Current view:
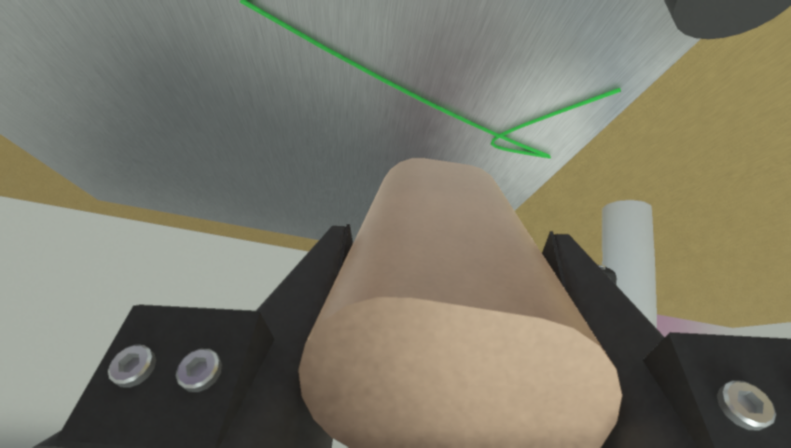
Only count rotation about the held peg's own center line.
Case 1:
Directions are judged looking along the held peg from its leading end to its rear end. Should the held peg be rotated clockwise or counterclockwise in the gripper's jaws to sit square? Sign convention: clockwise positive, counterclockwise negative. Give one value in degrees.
+7
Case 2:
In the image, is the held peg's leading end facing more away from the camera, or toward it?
away
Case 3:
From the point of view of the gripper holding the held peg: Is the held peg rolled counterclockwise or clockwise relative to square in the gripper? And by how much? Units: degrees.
clockwise, 7°
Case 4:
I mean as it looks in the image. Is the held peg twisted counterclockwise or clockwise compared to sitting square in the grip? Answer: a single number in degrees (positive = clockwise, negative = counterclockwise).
+7
